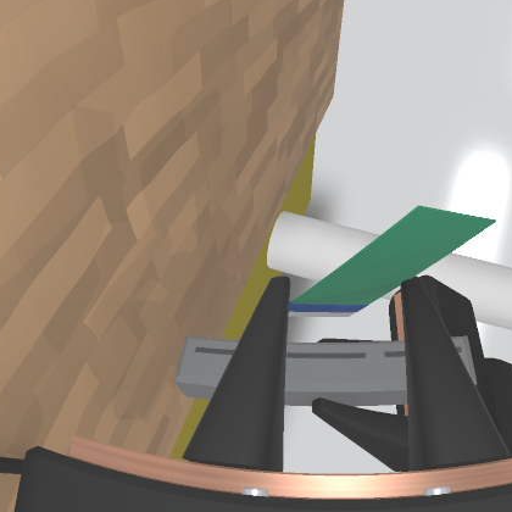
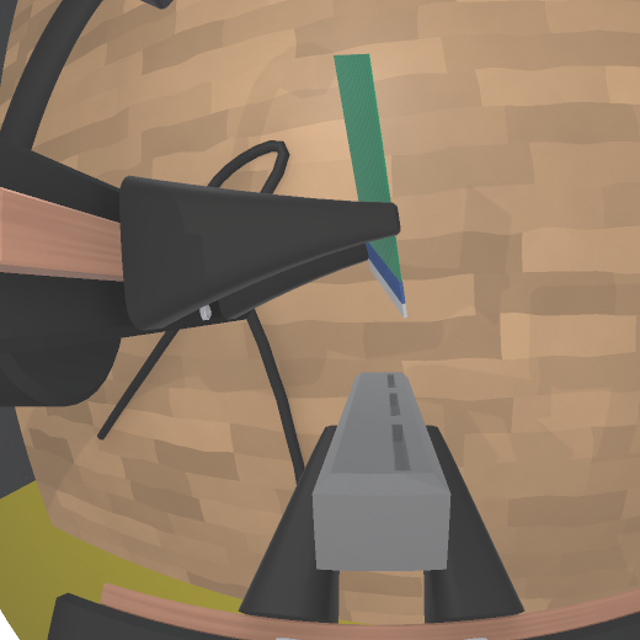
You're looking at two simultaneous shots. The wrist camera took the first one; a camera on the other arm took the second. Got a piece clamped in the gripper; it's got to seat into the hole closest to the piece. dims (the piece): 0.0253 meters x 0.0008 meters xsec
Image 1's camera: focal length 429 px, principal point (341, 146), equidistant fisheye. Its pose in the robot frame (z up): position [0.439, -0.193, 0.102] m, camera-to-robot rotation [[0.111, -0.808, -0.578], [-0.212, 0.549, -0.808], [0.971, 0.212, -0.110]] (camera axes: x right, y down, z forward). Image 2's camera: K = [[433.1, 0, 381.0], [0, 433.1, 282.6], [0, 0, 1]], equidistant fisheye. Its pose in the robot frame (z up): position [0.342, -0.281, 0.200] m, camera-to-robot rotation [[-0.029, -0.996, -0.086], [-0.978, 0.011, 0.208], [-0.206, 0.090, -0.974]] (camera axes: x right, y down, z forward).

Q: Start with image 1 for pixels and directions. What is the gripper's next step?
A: Tilt the piece's tail end 34° left and 15° away from the camera, pivoting on its leading end. Roll it 17° clockwise, as seen from its tail end. Move the piece 2.2 mm right and 1.6 mm away from the camera. Then slide it straight in.
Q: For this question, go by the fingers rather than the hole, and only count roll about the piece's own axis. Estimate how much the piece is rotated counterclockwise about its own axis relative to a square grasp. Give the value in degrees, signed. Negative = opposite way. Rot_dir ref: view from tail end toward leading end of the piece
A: 14
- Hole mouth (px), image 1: (326, 355)
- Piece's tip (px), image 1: (313, 315)
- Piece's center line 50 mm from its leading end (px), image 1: (435, 233)
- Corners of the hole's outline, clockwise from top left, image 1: (287, 352), (365, 352), (365, 357), (286, 357)
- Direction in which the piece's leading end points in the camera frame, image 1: [-0.56, 0.60, 0.57]
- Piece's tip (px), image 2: (386, 291)
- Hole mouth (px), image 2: (394, 402)
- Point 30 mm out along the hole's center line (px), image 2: (394, 284)
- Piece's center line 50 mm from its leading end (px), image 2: (355, 91)
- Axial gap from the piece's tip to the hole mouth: 28.3 mm
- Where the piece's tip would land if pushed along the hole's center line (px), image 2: (386, 400)
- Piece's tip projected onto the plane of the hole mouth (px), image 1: (320, 360)
